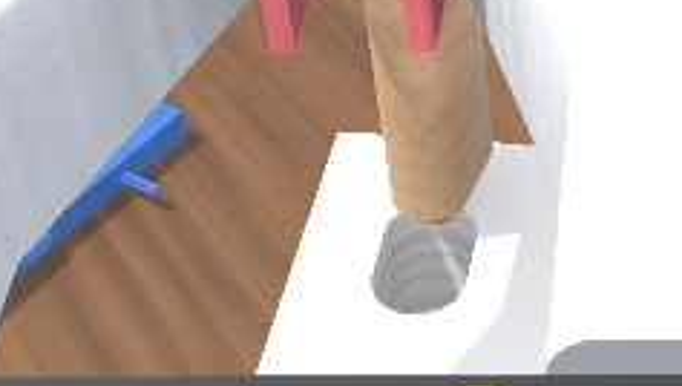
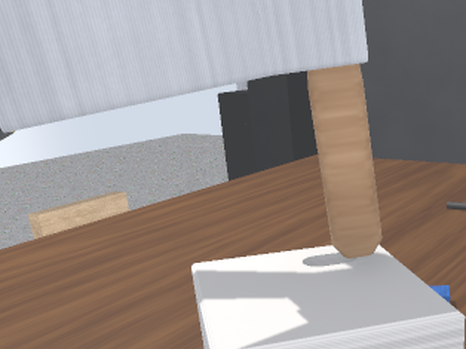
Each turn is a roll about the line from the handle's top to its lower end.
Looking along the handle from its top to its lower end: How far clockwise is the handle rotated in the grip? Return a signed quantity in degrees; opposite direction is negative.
17
